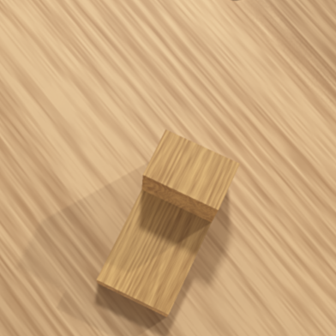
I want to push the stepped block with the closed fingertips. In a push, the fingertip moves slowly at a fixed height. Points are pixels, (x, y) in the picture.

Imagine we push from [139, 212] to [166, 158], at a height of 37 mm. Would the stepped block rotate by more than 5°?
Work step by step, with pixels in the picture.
In the picture, it goes mostly up.
The center of mass is at [174, 209]. Projected to the push's height, it's at [176, 202].
The push's line passes left of the center of mass.
Pushing up, left of the center of mass, turns it clockwise.
Answer: Yes.
